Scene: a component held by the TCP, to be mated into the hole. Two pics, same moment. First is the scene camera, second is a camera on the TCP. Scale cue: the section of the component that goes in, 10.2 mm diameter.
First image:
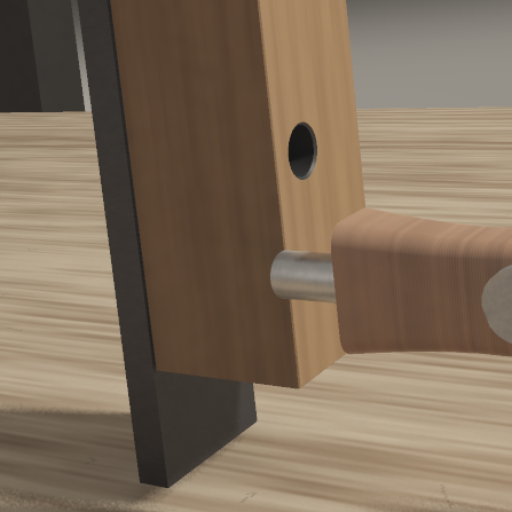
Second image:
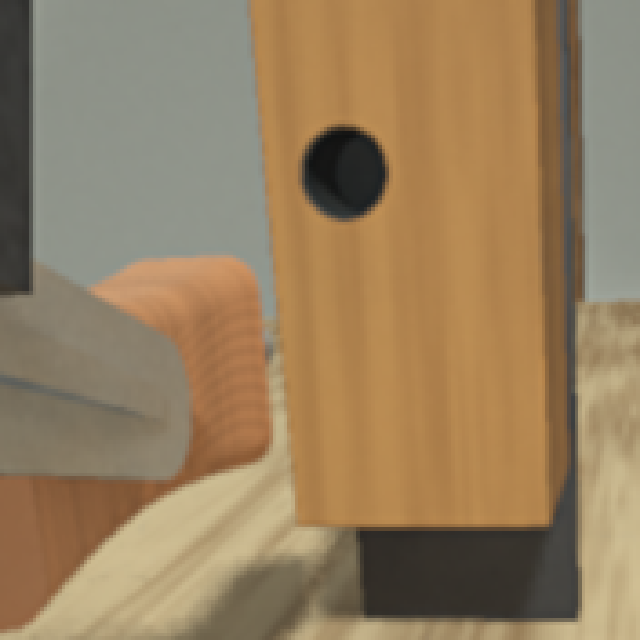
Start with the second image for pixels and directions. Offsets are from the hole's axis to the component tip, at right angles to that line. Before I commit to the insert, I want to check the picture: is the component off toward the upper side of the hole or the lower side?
It's off toward the lower side in the picture.

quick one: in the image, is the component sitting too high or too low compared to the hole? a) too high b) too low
b

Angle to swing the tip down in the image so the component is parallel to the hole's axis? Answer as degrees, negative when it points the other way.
0

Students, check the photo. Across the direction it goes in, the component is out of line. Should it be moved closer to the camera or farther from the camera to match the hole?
Closer

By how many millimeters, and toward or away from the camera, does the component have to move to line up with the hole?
20.5 mm toward the camera.
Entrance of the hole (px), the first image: (302, 150)
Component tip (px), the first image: (282, 274)
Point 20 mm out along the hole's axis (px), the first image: (384, 152)
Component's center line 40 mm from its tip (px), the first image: (458, 287)
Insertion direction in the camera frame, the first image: [-0.84, 0.01, 0.54]
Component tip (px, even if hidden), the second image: (240, 346)
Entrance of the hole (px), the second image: (343, 173)
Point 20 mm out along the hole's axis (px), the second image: (303, 173)
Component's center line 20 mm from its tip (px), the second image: (189, 367)
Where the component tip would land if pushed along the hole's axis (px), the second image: (244, 345)
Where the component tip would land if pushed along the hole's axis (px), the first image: (274, 273)
